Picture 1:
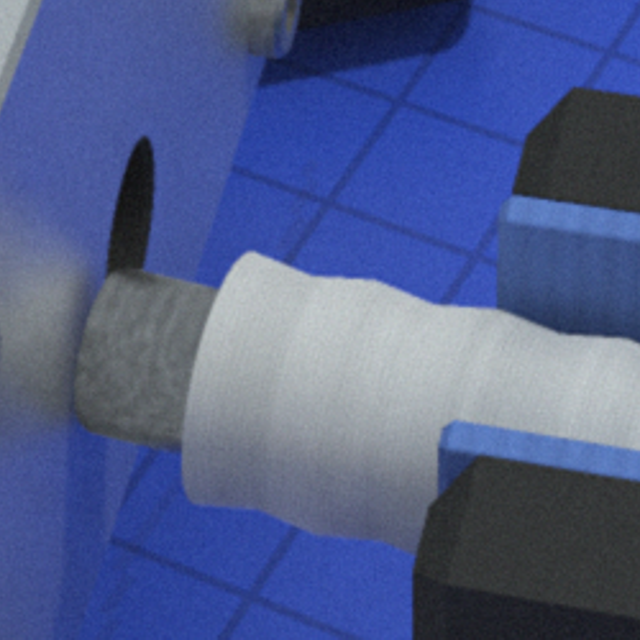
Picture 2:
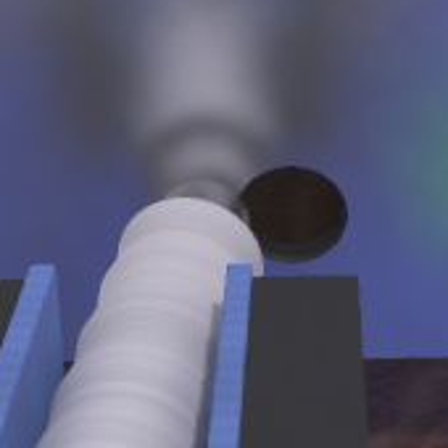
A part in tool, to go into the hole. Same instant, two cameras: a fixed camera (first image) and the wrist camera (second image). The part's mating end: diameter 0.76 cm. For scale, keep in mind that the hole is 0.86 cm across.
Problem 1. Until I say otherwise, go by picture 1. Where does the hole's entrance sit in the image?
(130, 236)
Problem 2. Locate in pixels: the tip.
(102, 348)
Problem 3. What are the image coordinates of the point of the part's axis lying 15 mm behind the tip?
(428, 427)
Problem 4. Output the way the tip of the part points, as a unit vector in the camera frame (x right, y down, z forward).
[-0.90, -0.19, 0.39]
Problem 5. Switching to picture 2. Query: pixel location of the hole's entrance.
(291, 215)
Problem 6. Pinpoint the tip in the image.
(204, 218)
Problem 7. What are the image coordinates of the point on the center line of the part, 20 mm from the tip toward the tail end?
(146, 399)
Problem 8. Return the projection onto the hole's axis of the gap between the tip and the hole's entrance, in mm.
1 mm
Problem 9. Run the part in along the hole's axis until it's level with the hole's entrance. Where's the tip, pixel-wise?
(205, 214)
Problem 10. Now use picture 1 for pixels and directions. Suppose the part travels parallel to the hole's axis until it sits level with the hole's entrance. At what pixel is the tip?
(91, 346)
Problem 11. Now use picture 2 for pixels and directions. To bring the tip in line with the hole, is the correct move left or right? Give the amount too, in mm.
right, 7 mm
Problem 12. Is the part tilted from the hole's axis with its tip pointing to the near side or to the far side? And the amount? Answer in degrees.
0°
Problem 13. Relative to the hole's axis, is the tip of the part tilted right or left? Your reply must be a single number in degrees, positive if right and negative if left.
6
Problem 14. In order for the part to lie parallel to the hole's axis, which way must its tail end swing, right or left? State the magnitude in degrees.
right, 6°
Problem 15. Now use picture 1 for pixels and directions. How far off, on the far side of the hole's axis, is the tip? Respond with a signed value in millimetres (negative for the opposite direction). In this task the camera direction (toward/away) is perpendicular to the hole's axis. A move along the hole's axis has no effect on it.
-5
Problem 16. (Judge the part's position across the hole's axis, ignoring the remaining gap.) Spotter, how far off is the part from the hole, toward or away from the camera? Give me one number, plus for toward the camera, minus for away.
+5 mm
